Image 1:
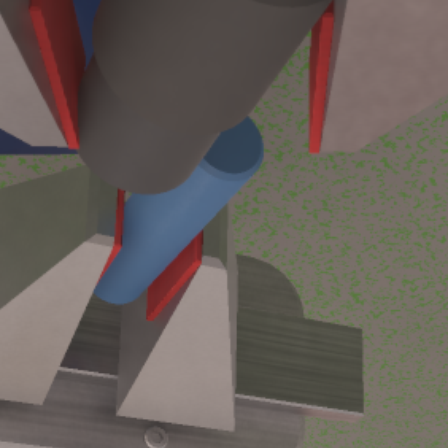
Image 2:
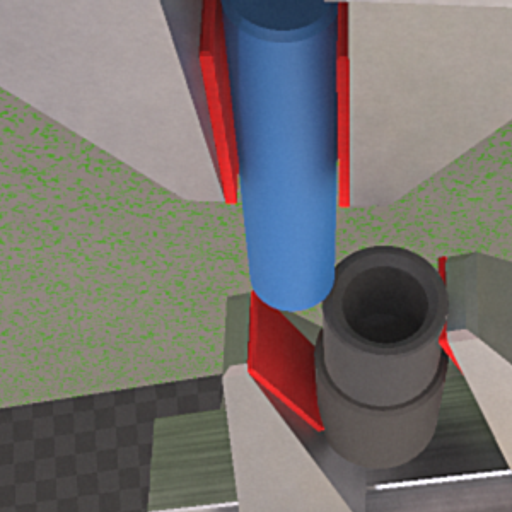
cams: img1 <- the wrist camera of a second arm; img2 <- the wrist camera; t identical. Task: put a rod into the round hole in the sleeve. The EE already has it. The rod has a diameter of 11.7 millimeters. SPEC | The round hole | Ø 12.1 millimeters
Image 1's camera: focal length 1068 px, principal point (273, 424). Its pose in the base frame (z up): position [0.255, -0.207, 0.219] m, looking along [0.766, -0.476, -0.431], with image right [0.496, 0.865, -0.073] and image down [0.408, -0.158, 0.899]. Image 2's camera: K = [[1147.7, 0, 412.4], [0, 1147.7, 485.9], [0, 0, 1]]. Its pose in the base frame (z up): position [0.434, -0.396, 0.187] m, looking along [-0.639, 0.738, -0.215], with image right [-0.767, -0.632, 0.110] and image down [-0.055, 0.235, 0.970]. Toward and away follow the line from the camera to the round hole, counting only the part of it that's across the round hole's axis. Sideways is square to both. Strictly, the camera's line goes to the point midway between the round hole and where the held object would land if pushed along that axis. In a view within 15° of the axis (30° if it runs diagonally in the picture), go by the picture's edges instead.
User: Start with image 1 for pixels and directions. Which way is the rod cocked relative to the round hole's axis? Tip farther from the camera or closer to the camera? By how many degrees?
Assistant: closer, 2 deg
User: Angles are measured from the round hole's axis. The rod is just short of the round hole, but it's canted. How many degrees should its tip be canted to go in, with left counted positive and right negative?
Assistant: +2°
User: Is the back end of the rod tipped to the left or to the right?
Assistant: left
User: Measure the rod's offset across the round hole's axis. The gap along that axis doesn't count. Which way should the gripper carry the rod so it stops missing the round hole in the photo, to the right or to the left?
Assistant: It should carry it to the left.
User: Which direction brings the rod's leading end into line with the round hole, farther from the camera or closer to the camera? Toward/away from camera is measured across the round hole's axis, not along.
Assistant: closer
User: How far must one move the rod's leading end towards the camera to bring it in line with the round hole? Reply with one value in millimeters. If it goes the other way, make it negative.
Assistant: 8
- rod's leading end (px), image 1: (227, 138)
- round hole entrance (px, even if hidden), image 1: (134, 134)
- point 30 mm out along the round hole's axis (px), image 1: (78, 234)
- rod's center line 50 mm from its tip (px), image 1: (117, 269)
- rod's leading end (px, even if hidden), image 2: (292, 277)
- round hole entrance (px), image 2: (385, 300)
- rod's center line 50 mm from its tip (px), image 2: (281, 6)
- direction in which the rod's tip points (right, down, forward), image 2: [-0.08, 0.36, 0.93]
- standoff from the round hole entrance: 0 mm
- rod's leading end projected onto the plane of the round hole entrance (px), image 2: (292, 278)
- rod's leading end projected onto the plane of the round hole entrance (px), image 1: (228, 137)
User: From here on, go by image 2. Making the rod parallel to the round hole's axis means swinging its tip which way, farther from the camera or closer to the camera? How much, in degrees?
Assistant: farther, 3 deg
